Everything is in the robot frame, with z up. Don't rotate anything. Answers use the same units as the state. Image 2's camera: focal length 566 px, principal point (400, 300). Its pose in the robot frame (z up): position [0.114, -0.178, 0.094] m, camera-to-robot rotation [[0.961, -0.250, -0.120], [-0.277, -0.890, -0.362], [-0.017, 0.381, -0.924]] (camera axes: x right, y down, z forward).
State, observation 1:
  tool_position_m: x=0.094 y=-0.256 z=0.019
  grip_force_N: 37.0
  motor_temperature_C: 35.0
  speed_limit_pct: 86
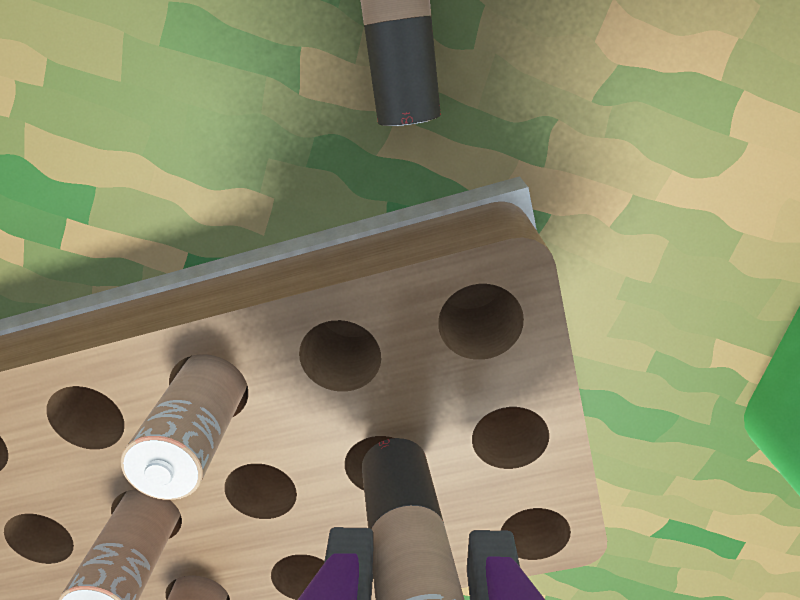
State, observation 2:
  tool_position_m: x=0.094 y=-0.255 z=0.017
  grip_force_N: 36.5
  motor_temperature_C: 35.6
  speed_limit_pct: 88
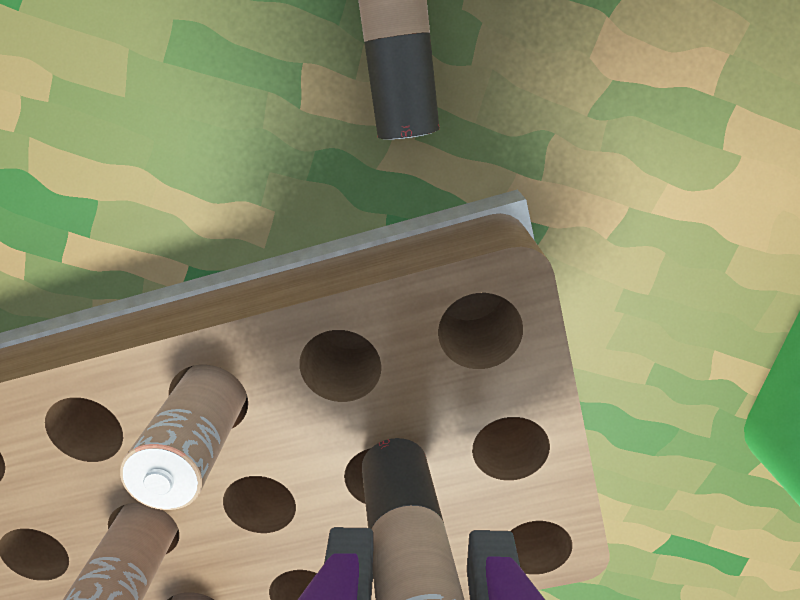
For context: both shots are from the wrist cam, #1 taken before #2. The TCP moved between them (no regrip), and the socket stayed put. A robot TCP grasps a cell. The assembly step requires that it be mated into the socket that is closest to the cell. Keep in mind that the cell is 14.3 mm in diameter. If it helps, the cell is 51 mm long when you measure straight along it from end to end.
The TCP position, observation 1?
x=0.094 y=-0.256 z=0.019
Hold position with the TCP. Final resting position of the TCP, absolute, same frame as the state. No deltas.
x=0.094 y=-0.255 z=0.017
